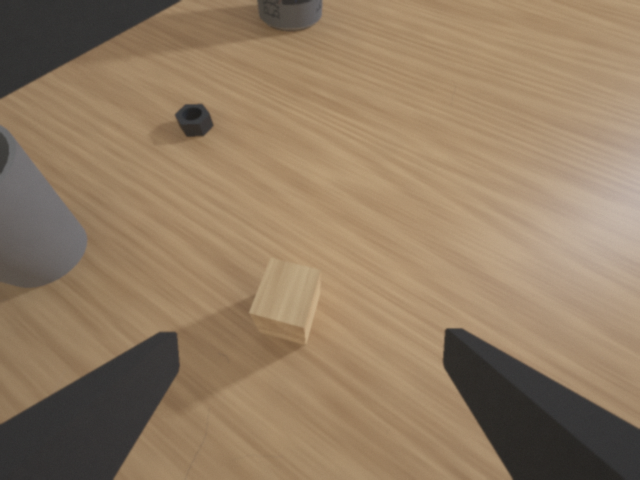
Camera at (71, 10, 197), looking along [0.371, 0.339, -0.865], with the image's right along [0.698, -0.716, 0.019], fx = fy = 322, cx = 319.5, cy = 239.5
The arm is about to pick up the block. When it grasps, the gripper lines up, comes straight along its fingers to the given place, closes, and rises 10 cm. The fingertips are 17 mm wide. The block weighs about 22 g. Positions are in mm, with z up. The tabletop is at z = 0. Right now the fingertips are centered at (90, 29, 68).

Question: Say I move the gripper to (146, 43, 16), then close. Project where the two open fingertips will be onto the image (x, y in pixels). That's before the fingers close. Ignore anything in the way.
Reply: (275, 281) and (445, 280)

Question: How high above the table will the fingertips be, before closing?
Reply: 16 mm

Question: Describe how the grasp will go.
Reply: A finger hits the block on the way in.

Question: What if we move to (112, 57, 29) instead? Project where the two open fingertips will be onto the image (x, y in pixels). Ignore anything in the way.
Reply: (209, 296) and (397, 295)

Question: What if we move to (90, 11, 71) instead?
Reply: (203, 383) and (486, 378)

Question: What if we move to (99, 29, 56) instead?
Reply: (207, 339) and (445, 336)
